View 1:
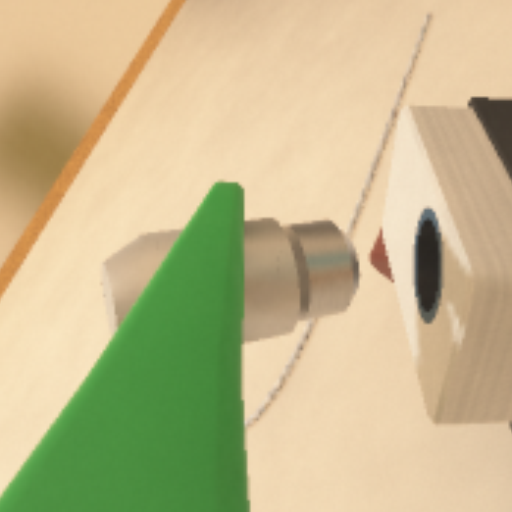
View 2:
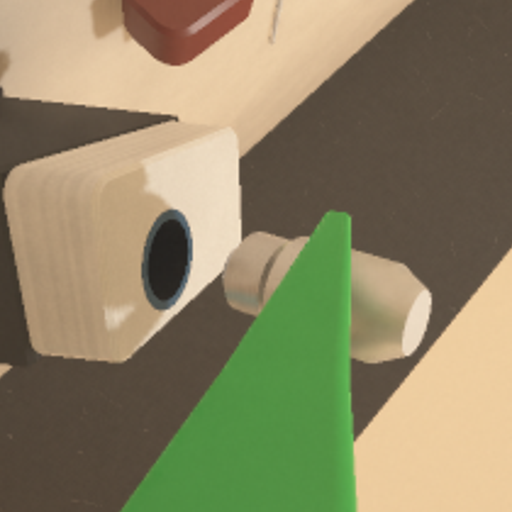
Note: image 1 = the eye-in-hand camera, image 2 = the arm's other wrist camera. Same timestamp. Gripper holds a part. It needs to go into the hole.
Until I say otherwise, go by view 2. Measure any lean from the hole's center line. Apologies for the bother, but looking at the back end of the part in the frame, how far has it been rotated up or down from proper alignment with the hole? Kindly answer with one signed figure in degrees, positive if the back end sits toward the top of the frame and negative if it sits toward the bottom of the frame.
-10°
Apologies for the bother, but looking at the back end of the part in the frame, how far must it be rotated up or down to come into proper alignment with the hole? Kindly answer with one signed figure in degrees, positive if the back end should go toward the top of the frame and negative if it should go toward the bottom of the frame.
+10°
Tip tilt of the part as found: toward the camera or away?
As found, the tip is tilted 15° away from the camera.
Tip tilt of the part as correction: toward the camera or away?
As correction, the tip should be tilted 15° toward the camera.
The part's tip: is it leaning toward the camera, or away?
away
